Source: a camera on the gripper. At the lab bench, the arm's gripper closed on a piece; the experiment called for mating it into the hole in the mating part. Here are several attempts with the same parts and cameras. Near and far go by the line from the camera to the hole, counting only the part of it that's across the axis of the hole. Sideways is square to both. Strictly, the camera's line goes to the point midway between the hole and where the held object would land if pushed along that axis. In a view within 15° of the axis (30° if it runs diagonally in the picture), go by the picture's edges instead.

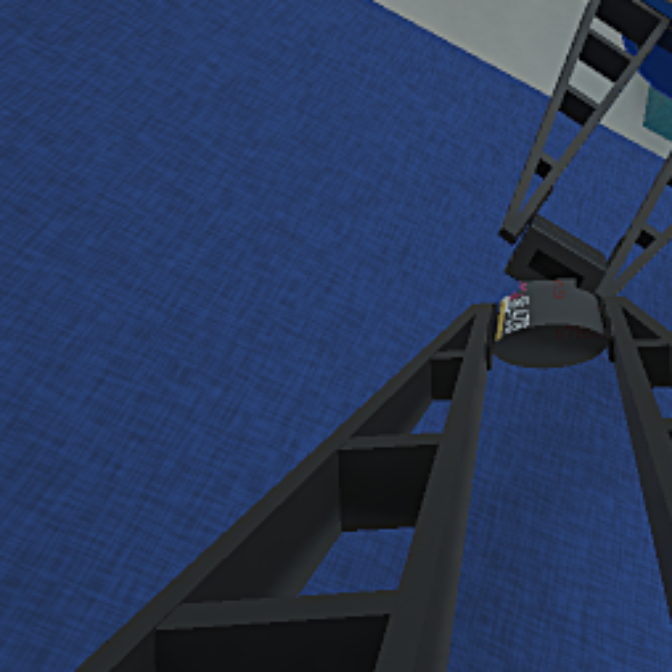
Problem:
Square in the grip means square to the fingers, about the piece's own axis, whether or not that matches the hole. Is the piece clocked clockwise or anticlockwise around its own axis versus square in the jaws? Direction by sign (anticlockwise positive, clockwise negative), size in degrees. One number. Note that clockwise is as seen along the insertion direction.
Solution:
0.0
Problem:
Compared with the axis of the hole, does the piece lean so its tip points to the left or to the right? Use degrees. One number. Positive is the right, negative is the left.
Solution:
-2.7
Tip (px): [547, 287]
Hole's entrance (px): [555, 272]
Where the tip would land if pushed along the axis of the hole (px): [550, 268]

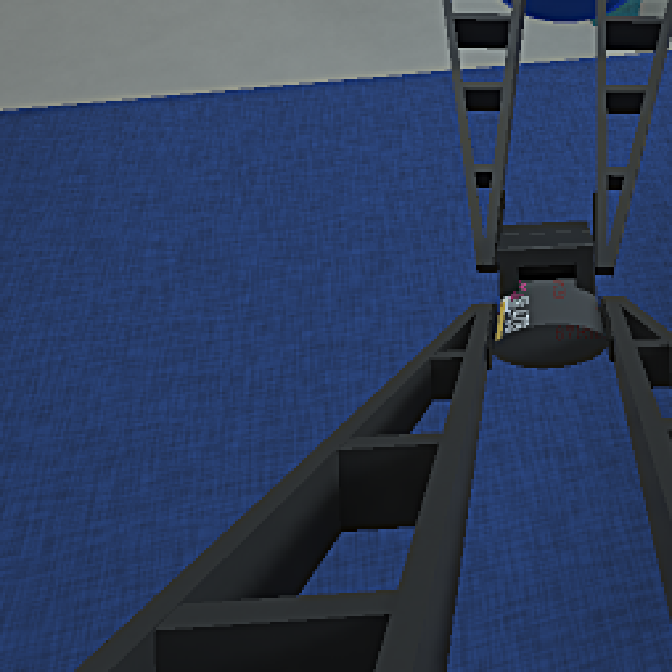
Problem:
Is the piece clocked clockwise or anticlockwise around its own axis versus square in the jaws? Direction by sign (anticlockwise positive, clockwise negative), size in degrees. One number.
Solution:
0.0
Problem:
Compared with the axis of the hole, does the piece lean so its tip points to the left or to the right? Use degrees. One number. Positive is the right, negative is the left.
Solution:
0.0
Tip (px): [547, 287]
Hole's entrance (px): [547, 276]
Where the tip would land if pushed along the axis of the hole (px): [547, 276]

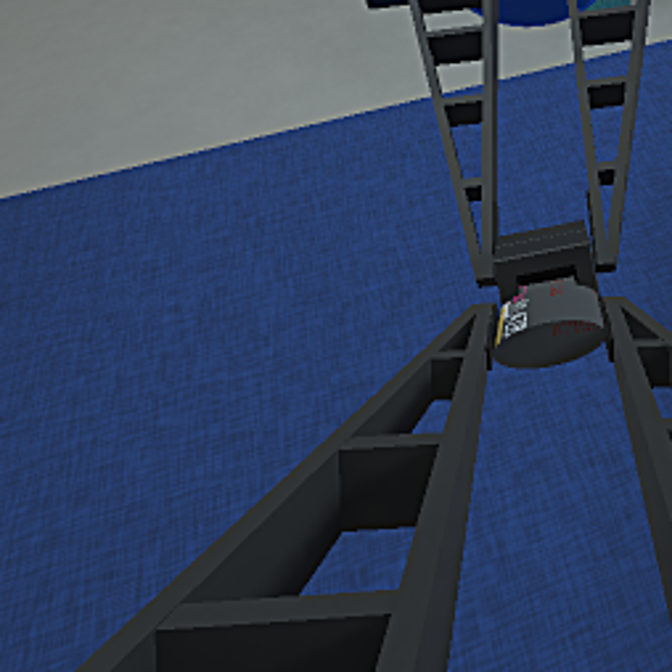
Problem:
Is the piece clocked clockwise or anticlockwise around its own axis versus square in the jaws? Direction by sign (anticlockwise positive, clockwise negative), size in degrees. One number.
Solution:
8.3
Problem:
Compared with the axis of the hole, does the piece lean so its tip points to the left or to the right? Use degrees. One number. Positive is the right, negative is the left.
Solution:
0.3
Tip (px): [548, 288]
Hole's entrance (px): [547, 281]
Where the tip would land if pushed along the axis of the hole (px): [548, 282]

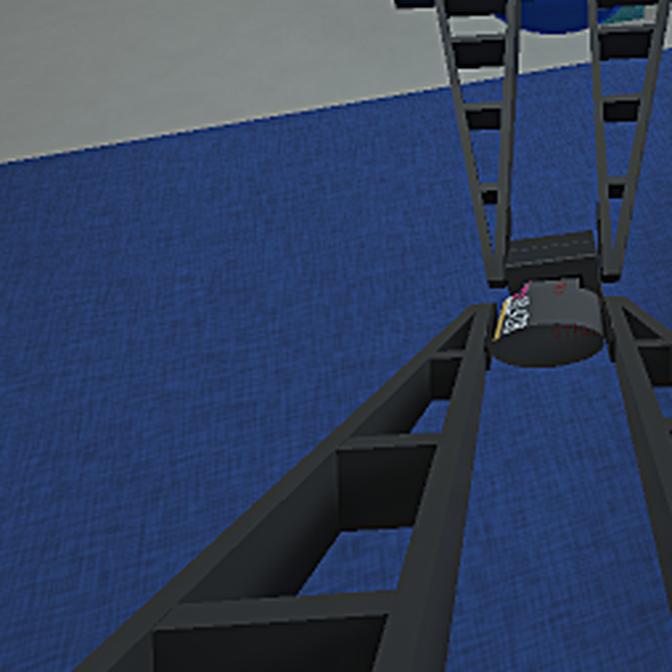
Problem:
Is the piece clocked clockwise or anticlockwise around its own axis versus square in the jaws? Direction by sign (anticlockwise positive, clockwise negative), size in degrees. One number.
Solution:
2.3
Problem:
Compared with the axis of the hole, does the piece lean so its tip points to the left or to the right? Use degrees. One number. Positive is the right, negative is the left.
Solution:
1.6
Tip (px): [552, 287]
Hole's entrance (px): [555, 288]
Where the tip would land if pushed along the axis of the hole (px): [552, 268]

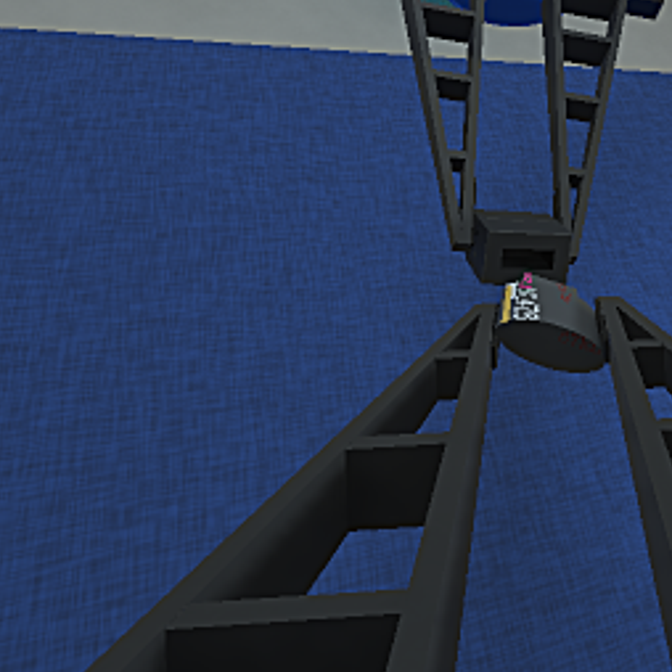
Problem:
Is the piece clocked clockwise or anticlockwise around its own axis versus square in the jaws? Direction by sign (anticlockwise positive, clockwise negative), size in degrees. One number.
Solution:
-20.3
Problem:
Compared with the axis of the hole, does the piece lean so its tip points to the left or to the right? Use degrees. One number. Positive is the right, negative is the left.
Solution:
15.1
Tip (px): [548, 287]
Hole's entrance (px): [528, 259]
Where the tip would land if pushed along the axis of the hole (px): [520, 255]

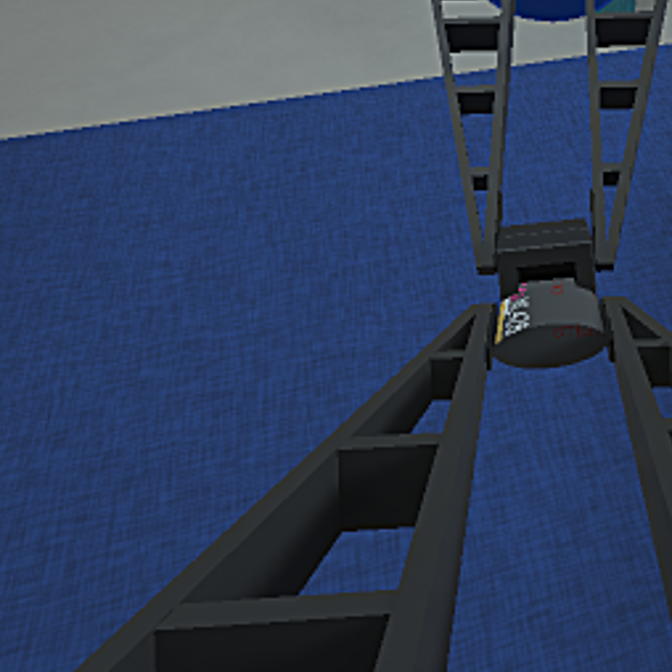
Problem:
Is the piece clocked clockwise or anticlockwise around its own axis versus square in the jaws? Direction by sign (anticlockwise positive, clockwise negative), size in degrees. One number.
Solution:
3.0
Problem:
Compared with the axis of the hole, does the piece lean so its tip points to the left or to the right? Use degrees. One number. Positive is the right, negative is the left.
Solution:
-0.1
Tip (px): [547, 287]
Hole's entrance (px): [546, 275]
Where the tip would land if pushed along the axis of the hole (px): [546, 275]

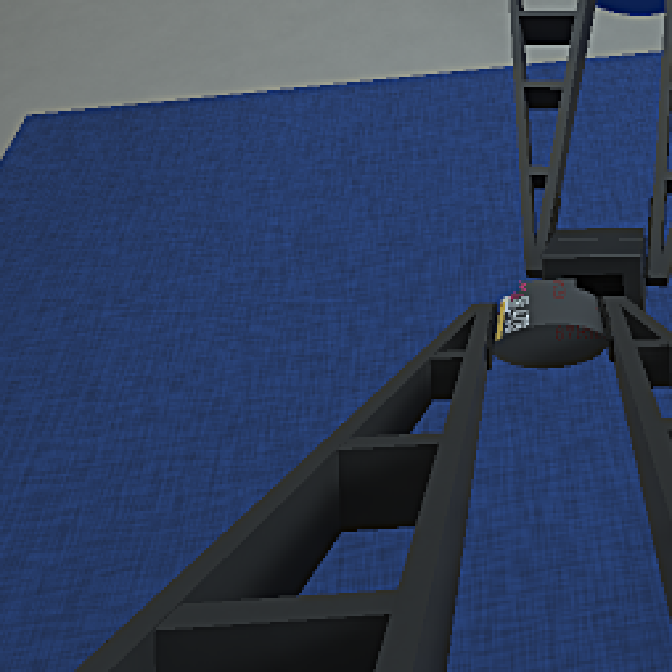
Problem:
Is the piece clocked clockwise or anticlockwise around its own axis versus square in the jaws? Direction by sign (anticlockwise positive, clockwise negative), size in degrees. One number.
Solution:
0.0
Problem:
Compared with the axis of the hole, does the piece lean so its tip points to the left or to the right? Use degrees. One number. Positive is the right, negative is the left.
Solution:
-8.5
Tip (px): [547, 287]
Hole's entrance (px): [592, 286]
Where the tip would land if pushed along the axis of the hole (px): [549, 283]

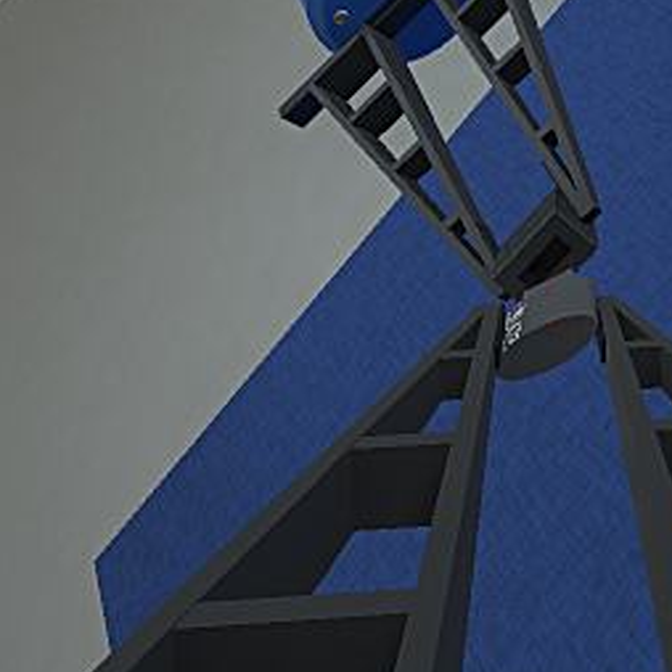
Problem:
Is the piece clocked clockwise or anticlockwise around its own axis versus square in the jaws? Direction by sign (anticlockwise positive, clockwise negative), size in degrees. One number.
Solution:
25.3
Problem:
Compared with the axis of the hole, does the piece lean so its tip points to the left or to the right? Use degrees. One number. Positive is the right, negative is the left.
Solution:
1.0
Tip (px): [551, 286]
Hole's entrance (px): [544, 263]
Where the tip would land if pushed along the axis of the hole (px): [552, 271]
